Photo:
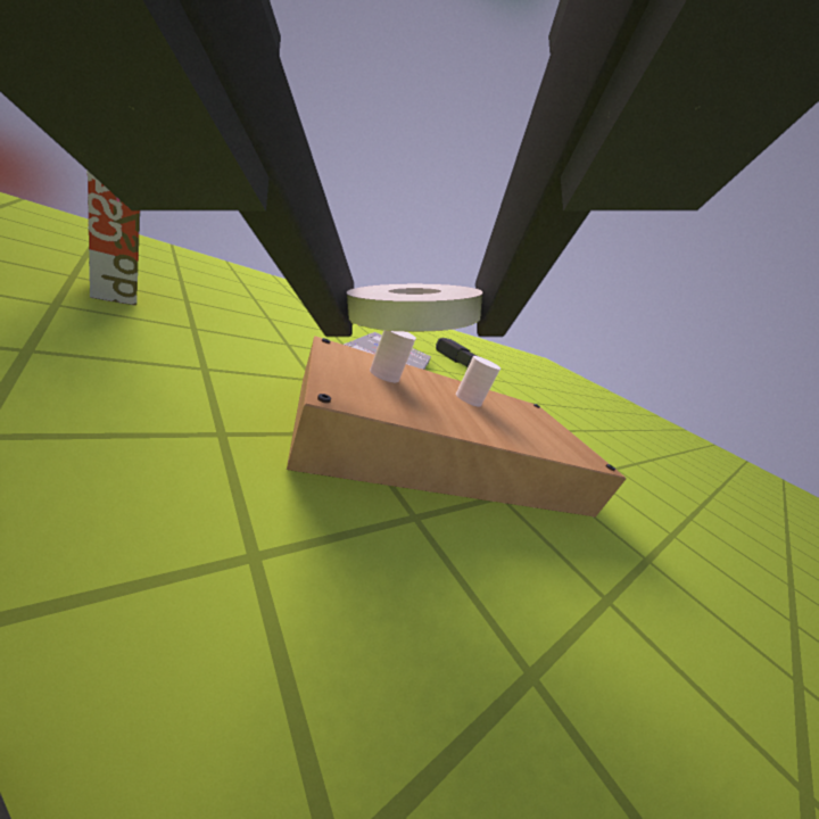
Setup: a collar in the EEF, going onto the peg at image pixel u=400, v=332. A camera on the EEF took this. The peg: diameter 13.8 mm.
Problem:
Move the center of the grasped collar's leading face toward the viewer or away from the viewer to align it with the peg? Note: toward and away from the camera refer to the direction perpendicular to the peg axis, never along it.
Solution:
away
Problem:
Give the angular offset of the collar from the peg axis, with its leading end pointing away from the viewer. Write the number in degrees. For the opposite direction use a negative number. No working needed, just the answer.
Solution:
4.5
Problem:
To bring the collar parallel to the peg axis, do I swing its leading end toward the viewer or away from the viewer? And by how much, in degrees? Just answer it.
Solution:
4.5° toward
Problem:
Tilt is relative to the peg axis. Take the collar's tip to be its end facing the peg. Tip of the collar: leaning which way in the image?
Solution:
Right
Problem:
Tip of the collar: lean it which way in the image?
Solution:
Left
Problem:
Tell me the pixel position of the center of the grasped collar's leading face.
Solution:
[414, 316]
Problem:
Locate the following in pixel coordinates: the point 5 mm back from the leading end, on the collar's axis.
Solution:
[414, 300]
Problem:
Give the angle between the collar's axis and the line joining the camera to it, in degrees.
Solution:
79.2
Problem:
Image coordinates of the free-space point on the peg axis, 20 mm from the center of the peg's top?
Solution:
[418, 284]
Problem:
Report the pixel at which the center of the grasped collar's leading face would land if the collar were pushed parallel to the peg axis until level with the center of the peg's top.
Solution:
[402, 348]
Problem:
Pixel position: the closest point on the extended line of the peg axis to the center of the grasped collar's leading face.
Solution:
[410, 306]
